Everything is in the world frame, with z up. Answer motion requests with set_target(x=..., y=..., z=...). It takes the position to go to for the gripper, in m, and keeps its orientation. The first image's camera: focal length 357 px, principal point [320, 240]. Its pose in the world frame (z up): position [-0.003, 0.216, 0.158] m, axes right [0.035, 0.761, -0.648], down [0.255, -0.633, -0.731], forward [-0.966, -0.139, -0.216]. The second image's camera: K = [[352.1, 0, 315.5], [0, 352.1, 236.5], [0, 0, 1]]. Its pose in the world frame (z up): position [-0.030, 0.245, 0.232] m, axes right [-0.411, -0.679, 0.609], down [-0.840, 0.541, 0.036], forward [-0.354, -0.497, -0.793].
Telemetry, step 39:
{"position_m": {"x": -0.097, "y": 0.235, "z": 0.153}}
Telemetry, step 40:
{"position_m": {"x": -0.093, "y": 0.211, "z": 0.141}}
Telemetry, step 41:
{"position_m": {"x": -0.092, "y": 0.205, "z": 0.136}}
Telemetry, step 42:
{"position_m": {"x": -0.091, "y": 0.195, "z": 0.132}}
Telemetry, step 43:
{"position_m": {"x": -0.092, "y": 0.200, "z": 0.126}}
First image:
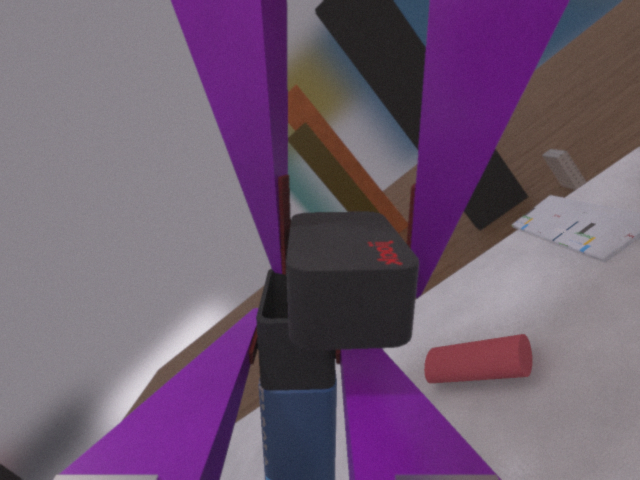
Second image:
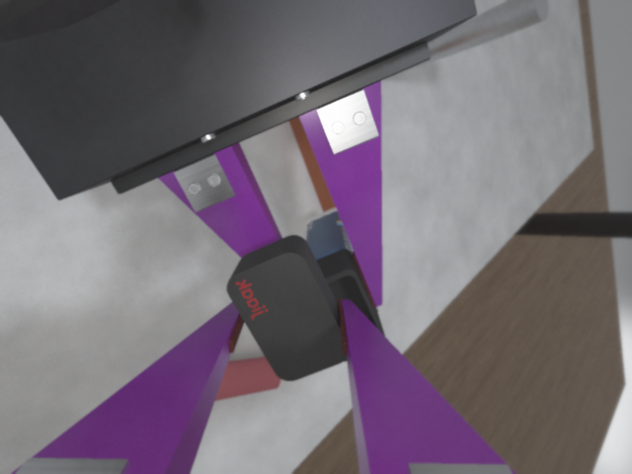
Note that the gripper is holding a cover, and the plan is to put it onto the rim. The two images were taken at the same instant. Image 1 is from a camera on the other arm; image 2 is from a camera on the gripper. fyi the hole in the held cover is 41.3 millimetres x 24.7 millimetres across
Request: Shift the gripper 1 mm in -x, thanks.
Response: set_target(x=-0.093, y=0.200, z=0.126)

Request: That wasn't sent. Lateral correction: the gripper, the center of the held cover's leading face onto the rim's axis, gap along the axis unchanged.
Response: set_target(x=-0.114, y=0.191, z=0.135)

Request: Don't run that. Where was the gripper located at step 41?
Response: {"x": -0.092, "y": 0.205, "z": 0.136}
